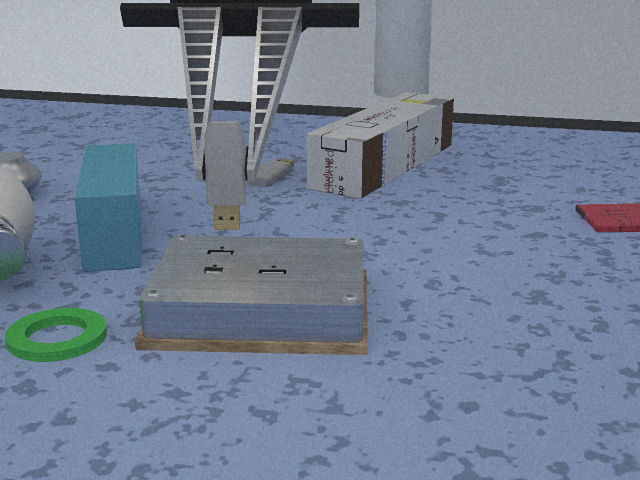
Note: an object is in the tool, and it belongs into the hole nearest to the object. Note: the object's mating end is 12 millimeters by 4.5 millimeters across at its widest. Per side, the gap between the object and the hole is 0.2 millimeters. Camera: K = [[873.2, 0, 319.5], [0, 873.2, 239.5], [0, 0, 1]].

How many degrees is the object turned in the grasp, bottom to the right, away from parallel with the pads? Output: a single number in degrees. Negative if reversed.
0.4
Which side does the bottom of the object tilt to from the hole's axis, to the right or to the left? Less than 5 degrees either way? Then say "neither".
neither
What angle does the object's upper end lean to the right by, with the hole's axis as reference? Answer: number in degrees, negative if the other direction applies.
0.8
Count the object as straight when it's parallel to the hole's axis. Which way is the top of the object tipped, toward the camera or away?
away
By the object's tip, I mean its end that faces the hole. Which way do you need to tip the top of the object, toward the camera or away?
toward
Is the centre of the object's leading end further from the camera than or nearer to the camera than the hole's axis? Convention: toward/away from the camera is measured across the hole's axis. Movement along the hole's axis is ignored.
Further
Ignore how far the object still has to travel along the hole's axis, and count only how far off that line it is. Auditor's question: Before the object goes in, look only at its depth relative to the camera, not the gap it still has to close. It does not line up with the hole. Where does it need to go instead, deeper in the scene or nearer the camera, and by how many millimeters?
Nearer the camera, 4.2 mm
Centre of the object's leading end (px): [227, 229]
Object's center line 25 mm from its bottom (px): [225, 176]
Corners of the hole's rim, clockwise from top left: [208, 249], [234, 250], [232, 254], [206, 253]
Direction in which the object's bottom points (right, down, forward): [0.01, 0.98, 0.20]
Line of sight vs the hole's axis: 68.1 degrees
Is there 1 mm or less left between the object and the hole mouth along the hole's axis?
No
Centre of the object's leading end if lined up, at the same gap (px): [219, 232]
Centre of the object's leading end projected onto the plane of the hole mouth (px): [227, 248]
